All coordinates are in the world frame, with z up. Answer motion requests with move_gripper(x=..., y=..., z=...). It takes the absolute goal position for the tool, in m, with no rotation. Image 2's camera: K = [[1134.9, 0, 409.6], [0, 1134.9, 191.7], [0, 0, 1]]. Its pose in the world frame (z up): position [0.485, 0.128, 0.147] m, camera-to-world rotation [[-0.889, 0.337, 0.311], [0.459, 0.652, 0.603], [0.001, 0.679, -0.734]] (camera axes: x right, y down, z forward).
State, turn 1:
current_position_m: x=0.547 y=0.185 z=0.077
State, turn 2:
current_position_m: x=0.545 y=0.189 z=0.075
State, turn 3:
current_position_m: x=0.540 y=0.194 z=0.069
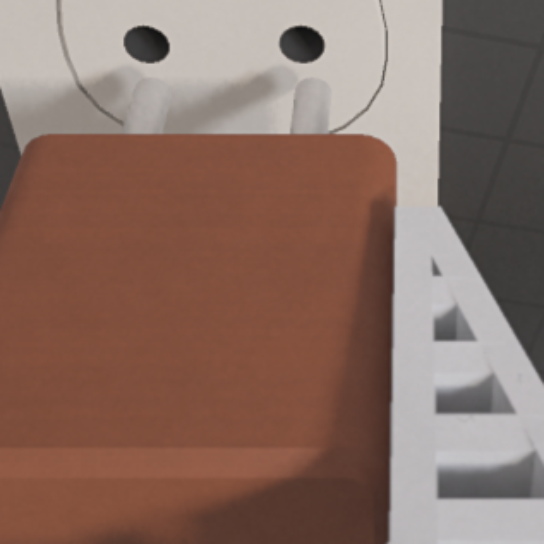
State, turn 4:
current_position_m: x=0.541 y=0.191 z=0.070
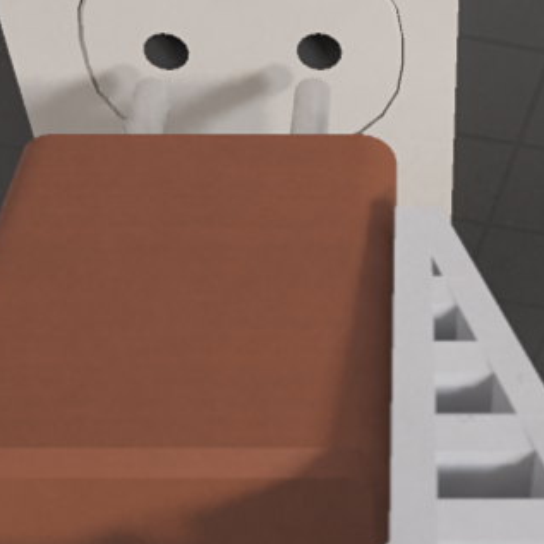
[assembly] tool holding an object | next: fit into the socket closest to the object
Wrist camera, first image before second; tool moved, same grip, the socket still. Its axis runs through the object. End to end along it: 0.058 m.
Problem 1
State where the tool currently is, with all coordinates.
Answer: x=0.541 y=0.191 z=0.070

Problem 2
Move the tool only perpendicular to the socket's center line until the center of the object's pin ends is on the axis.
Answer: move_gripper(x=0.541, y=0.191, z=0.070)

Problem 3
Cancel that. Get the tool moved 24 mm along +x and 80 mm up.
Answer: move_gripper(x=0.565, y=0.191, z=0.150)

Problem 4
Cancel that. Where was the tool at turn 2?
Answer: x=0.545 y=0.189 z=0.075
